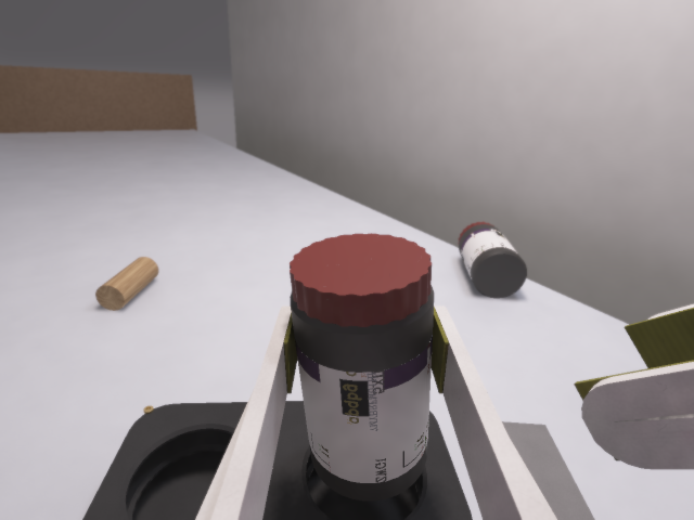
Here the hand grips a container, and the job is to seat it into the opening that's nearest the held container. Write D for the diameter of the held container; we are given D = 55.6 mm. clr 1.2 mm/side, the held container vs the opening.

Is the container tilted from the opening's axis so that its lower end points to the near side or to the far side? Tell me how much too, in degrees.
1.9° to the far side

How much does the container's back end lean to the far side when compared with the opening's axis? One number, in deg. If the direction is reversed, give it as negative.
-1.9

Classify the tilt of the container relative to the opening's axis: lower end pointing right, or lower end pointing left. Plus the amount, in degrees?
5.9° right

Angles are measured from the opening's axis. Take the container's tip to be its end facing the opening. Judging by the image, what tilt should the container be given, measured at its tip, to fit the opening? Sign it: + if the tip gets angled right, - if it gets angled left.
-5.9°

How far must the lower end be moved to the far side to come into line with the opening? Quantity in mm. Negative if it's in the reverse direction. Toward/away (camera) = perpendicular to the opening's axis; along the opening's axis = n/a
-0.8
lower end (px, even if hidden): [368, 447]
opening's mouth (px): [364, 468]
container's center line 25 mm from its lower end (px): [366, 409]
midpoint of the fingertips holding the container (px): [362, 319]
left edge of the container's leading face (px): [316, 443]
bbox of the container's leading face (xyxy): [315, 406, 422, 499]
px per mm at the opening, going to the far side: 1.8
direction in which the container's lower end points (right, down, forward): [0.06, 0.90, 0.43]
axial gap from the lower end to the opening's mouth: 14.0 mm
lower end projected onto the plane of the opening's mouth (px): [366, 467]
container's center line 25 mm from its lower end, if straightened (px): [372, 408]
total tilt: 6.2°
